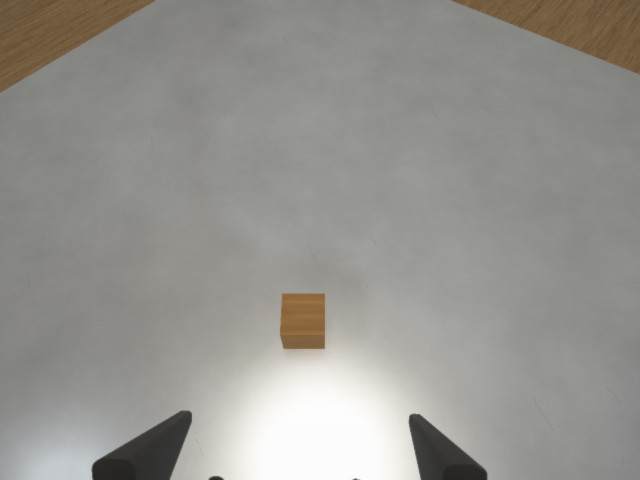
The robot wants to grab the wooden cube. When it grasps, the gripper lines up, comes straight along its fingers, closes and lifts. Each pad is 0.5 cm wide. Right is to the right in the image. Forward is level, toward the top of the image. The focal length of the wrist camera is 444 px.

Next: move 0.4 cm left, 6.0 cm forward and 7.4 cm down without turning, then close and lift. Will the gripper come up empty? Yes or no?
No
